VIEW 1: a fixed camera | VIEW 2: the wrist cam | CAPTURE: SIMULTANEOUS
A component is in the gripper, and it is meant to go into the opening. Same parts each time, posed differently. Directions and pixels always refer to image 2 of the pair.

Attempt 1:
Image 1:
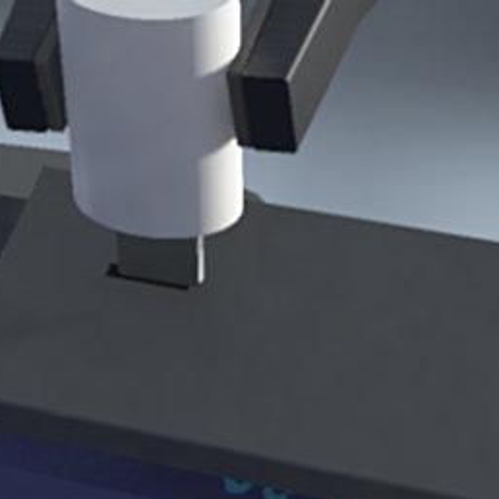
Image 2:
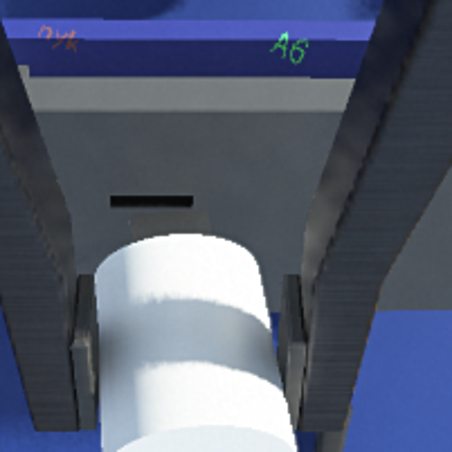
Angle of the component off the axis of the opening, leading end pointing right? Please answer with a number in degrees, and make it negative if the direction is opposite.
-2
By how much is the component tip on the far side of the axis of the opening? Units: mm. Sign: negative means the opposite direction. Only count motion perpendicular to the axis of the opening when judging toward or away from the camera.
1.4
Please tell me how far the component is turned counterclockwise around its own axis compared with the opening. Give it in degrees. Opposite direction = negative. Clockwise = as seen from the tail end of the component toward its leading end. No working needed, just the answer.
2
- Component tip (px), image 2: (168, 217)
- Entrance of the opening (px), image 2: (151, 201)
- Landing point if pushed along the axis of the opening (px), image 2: (167, 207)
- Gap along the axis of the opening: 2.2 mm

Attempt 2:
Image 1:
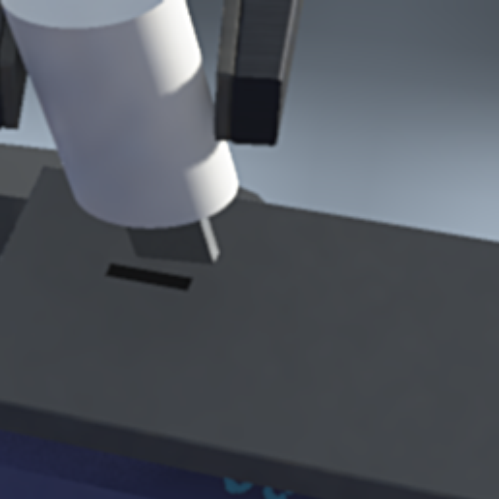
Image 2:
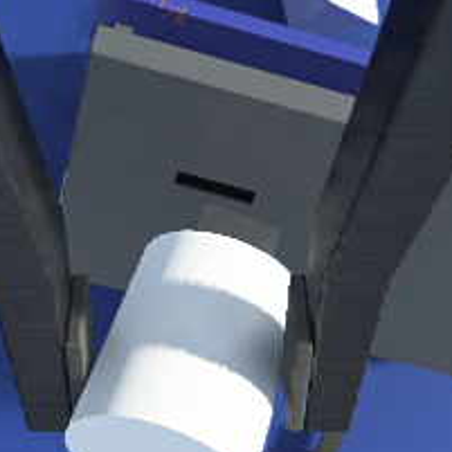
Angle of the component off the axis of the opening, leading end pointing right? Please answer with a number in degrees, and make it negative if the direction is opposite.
7
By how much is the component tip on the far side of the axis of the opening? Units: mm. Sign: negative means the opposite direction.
0.7
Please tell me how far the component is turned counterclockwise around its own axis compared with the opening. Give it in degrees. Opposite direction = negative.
0
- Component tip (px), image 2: (242, 219)
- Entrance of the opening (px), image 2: (215, 188)
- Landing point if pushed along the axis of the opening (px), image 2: (246, 196)
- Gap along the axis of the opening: 6.2 mm

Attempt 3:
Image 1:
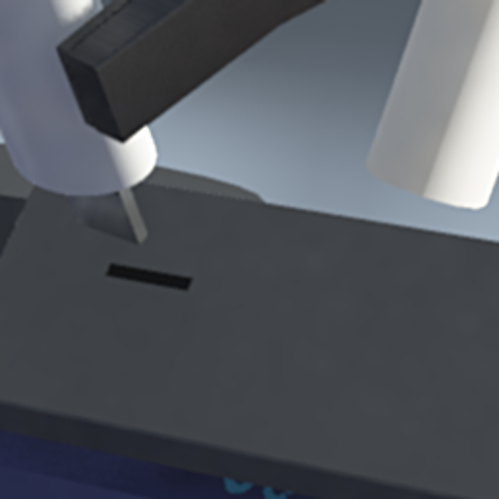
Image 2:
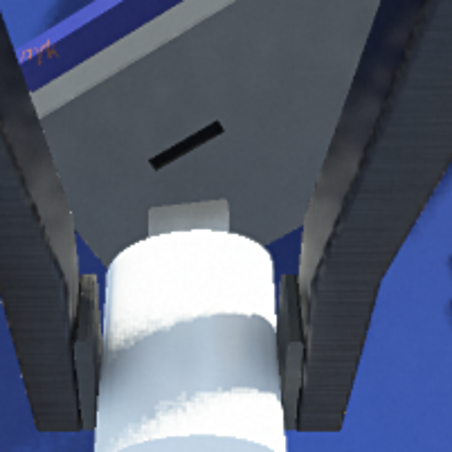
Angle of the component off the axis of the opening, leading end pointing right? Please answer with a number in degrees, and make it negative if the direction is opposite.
12
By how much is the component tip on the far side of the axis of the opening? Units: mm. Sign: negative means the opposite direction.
2.7
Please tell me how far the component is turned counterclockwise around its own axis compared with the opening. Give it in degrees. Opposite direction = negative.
-19
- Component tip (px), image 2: (188, 207)
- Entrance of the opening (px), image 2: (186, 145)
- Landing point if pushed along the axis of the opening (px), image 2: (174, 164)
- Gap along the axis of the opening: 12.2 mm

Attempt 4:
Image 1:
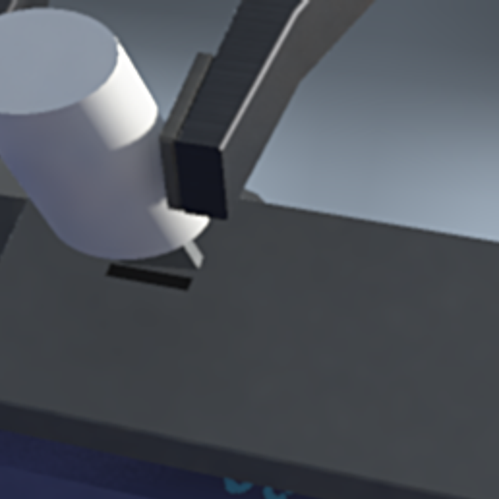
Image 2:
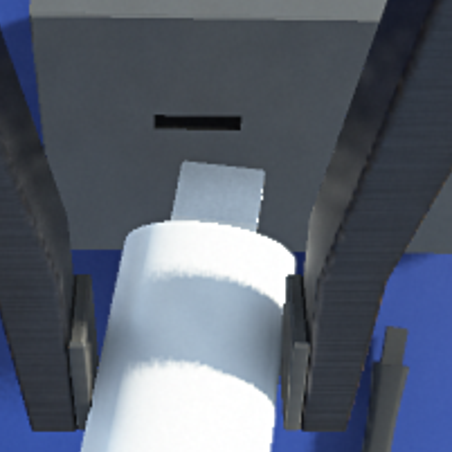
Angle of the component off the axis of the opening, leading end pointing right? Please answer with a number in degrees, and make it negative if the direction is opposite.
9
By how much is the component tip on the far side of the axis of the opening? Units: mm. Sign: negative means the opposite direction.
2.8
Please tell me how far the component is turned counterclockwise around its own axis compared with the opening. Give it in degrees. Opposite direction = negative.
1
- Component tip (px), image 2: (223, 169)
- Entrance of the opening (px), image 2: (197, 122)
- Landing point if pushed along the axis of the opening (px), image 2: (222, 136)
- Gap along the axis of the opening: 7.7 mm
